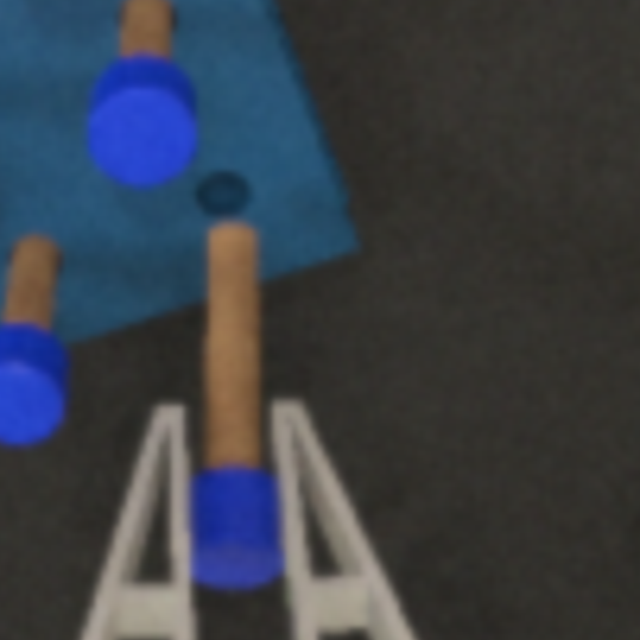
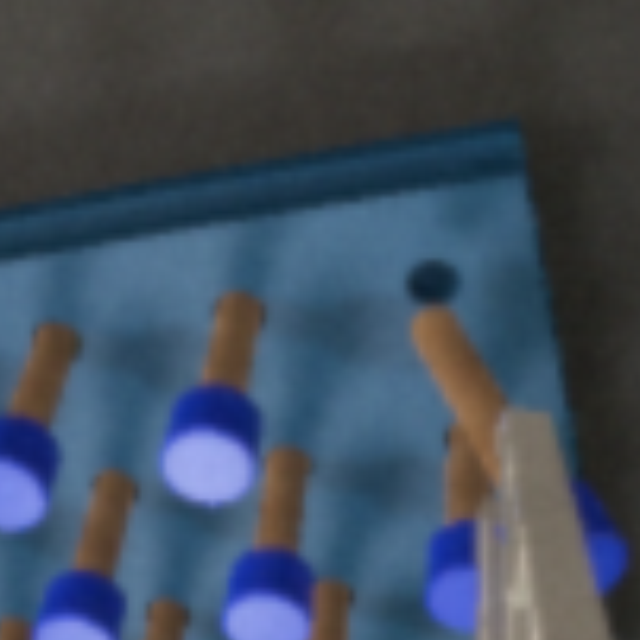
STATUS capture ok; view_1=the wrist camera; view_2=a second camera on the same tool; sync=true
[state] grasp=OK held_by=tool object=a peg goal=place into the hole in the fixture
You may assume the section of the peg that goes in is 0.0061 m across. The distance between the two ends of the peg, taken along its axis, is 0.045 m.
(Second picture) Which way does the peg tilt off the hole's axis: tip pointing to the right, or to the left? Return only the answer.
left

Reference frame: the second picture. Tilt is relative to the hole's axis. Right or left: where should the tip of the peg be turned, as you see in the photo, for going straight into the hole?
right
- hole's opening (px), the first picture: [223, 196]
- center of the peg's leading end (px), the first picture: [232, 236]
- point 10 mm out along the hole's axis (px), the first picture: [225, 235]
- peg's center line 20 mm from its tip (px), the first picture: [233, 373]
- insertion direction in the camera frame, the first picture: [-0.02, -0.53, 0.85]
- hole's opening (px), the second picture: [434, 283]
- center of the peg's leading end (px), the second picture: [432, 324]
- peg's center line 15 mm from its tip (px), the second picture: [476, 398]
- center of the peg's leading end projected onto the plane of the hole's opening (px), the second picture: [433, 278]
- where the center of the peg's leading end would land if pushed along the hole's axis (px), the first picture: [230, 194]

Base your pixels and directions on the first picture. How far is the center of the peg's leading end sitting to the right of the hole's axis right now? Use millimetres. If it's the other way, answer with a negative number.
0.9
